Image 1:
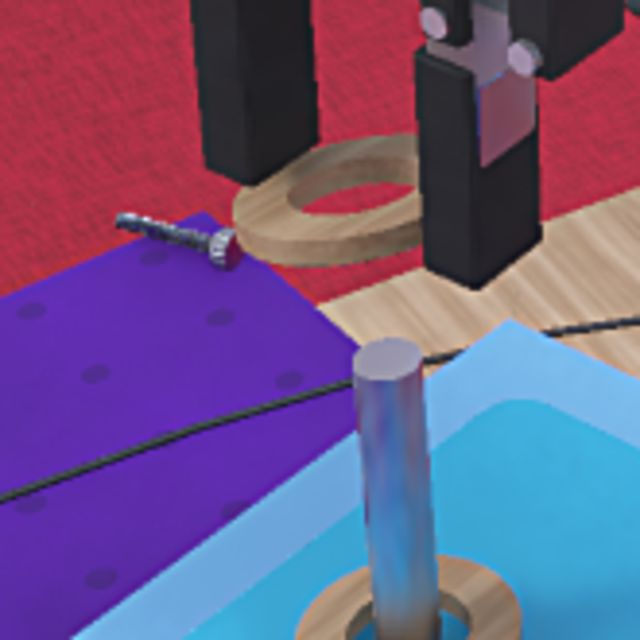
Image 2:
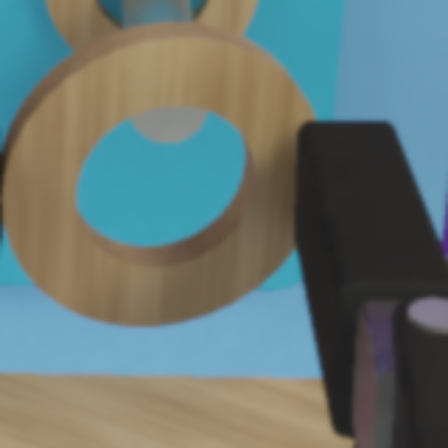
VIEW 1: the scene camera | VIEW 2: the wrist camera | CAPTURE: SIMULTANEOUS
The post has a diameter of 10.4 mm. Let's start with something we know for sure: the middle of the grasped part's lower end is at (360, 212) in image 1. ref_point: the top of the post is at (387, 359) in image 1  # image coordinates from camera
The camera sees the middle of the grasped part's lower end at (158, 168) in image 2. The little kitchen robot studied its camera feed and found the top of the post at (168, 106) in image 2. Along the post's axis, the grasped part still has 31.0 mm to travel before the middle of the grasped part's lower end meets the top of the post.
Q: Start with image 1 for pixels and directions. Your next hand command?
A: Swing the grasped part's tail end 4° right and 11° towards the camera, pivoting on its leading end. Move the grasped part 0.58 cm away from the camera. Then guide it straight on.
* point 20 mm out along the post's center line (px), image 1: (378, 249)
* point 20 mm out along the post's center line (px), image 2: (176, 172)
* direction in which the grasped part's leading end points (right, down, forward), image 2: [-0.23, -0.39, 0.89]
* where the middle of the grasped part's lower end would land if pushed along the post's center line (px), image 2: (148, 65)
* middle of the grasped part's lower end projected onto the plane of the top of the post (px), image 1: (374, 385)
